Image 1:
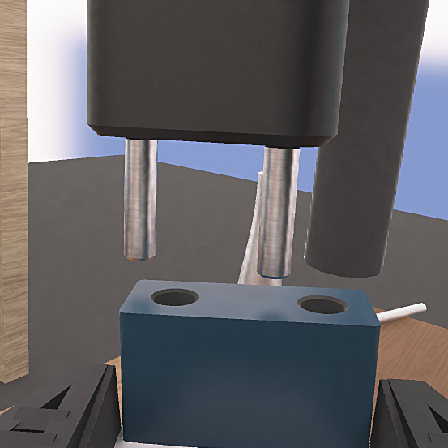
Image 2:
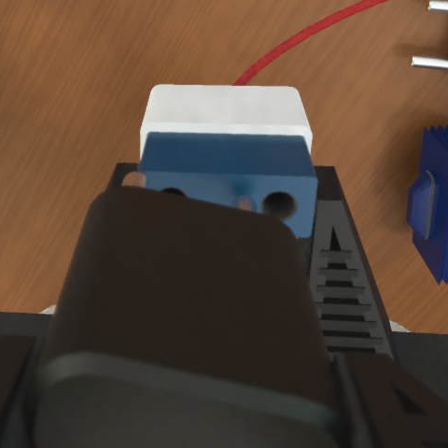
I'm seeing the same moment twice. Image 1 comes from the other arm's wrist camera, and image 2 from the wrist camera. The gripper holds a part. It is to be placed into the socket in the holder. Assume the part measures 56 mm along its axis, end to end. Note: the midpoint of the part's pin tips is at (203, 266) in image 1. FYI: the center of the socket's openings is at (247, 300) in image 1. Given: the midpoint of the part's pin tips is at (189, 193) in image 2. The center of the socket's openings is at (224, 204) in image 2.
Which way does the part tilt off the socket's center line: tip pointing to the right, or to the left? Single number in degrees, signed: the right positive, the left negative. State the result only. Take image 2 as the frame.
-2
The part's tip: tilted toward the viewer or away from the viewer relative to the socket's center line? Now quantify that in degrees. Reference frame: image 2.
2° away
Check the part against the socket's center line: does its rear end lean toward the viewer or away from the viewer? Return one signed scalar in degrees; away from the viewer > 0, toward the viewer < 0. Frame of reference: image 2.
-2
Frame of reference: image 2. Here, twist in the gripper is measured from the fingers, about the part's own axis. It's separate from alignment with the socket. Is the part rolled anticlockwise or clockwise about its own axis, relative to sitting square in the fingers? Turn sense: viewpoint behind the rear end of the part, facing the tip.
clockwise
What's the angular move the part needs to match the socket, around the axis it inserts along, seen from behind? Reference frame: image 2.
12 degrees counterclockwise
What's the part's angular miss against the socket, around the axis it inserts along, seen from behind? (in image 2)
12 degrees clockwise
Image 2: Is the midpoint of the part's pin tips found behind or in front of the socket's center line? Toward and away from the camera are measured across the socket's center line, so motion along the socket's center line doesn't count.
in front
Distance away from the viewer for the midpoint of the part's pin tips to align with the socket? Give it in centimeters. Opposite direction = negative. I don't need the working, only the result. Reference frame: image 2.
+0.37
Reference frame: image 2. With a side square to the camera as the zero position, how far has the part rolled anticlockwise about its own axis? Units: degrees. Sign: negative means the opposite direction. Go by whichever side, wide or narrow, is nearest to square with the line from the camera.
-12
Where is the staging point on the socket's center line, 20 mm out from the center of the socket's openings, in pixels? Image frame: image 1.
(252, 144)
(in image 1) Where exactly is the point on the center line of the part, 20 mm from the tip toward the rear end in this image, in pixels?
(210, 115)
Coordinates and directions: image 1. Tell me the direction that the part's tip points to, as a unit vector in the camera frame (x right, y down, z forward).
[-0.04, 0.97, 0.22]
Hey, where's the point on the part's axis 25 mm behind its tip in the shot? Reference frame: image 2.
(187, 273)
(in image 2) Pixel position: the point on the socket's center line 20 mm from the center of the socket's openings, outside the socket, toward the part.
(225, 269)
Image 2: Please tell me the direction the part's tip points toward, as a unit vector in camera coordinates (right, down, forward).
[0.10, -0.42, 0.90]
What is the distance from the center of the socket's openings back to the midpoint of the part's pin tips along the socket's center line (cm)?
0.32
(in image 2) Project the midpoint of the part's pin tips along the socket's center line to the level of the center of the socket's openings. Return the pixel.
(190, 185)
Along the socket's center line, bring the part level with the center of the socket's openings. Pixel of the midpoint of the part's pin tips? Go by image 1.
(203, 288)
